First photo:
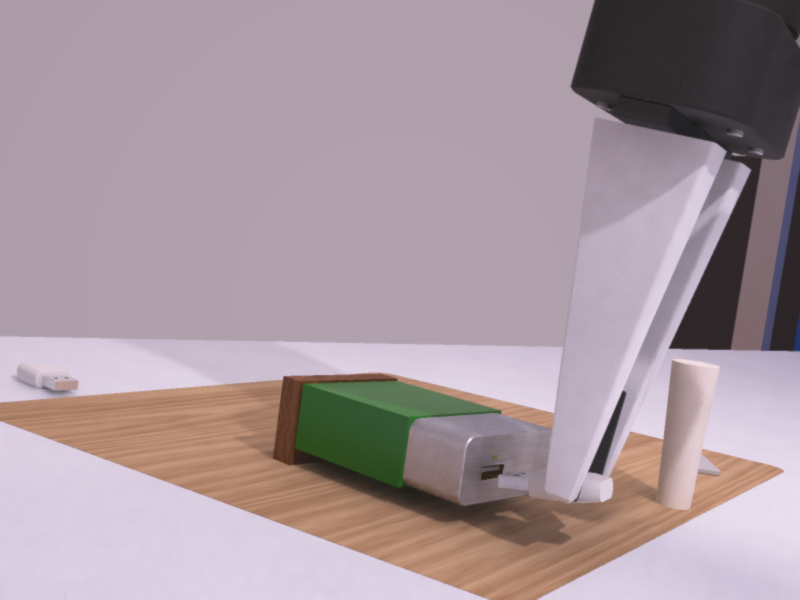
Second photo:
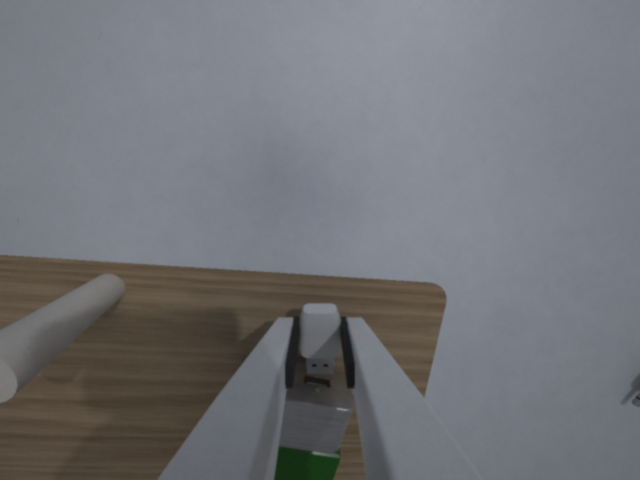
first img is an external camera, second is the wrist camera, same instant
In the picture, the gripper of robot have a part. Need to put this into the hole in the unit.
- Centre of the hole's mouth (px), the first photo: (492, 472)
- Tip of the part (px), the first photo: (504, 479)
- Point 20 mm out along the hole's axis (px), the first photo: (539, 487)
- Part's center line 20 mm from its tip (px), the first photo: (560, 485)
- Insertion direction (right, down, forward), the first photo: [-0.72, -0.15, 0.68]
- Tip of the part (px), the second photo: (320, 370)
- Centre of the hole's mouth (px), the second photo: (317, 381)
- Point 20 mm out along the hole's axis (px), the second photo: (327, 345)
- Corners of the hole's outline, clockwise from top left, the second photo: (304, 375), (329, 380), (330, 387), (304, 383)
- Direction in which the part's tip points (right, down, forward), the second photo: [0.00, 0.90, 0.44]
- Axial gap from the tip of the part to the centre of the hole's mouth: 6 mm
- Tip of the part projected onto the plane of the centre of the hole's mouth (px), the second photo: (317, 379)
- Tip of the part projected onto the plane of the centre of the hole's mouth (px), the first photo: (491, 475)
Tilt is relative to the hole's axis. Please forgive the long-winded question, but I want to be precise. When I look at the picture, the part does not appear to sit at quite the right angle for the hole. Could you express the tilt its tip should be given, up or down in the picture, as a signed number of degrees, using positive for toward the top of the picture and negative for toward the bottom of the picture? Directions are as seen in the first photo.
+12°
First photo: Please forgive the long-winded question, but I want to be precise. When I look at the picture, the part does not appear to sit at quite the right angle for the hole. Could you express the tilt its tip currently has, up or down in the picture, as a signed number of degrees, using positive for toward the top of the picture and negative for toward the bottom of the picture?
-12°
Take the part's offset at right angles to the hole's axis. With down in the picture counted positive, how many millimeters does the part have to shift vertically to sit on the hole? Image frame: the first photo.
-1 mm
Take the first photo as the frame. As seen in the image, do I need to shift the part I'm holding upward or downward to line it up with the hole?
upward
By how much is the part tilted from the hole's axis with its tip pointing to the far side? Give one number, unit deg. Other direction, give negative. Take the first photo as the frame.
-11
